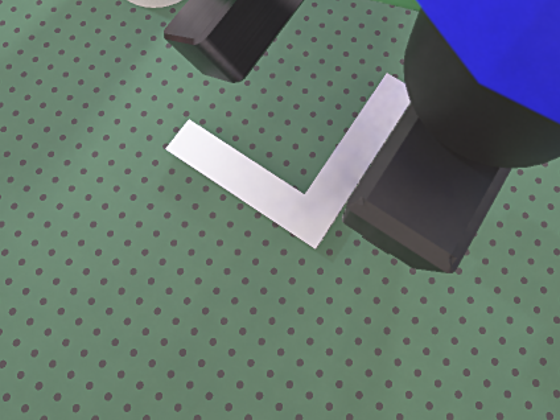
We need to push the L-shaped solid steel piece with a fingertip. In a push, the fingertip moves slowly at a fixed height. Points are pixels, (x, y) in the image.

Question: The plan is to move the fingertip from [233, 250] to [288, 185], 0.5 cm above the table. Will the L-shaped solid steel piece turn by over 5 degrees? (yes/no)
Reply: no
